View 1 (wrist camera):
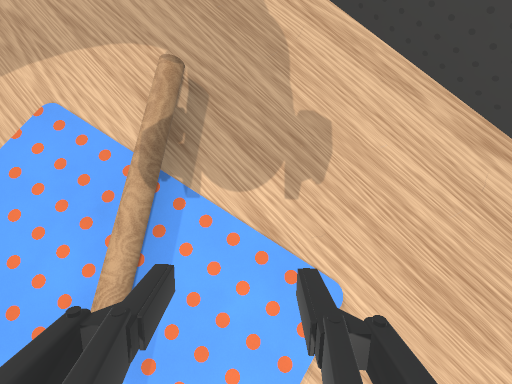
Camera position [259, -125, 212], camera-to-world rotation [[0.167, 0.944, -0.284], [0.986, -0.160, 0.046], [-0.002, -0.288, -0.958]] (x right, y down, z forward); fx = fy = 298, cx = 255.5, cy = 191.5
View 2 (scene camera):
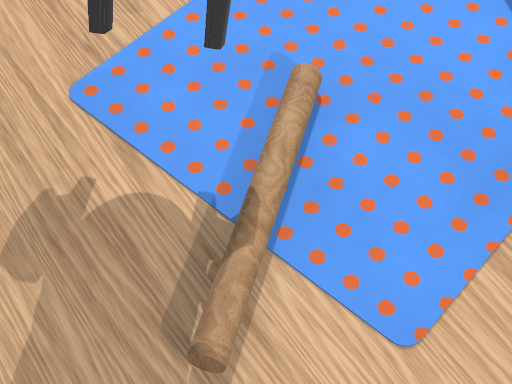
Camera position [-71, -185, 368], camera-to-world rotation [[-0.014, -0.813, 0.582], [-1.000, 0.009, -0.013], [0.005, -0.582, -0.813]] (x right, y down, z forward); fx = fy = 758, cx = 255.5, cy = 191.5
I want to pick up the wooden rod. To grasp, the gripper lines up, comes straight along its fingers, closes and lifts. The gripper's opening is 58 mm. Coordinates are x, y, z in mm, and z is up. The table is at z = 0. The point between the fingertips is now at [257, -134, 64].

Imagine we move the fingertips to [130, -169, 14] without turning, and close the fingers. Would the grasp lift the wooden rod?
Yes.

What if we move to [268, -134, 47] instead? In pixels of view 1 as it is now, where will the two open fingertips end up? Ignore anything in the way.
[185, 300] and [296, 303]

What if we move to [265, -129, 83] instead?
[176, 295] and [318, 300]

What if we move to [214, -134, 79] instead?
[158, 183] and [281, 186]

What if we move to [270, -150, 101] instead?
[104, 323] and [273, 328]
